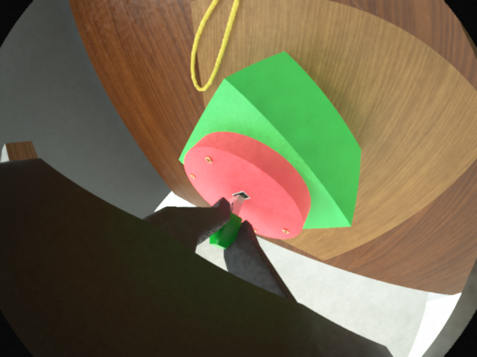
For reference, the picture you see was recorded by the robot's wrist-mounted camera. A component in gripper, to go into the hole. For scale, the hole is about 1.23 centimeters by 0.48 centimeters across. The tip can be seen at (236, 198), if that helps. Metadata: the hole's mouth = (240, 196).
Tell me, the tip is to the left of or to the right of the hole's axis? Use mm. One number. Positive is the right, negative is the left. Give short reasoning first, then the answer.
Tip at (236, 198), hole at (240, 196)
Gap along the axis ≈ 1.2 mm
Pushed straight in, it lands at (237, 196)
Its miss has a component of 2.2 px to the left
Scale that way ≈ 1.72 px/mm
Offset = 2.2 / 1.72 = 1.3 mm
Final answer: -1.3
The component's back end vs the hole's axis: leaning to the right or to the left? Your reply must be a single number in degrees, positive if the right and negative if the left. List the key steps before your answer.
Tip at (236, 198)
30 mm back along its center line: (217, 246)
If it were straight, that would be at (206, 240)
The difference has a component of 12.3 px to the right
At about 1.9 px/mm, that's 12.3 / 1.9 = 6.5 mm
Its back end leans asin(6.5 / 30) = 13° that way, so its tip points to the left
Final answer: +13
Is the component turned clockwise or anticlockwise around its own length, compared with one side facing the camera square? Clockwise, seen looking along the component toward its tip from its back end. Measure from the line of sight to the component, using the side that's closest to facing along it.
clockwise
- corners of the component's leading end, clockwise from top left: (228, 198), (238, 194), (245, 198), (234, 202)
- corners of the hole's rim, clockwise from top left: (232, 195), (243, 191), (249, 197), (238, 200)
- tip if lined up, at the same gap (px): (239, 197)
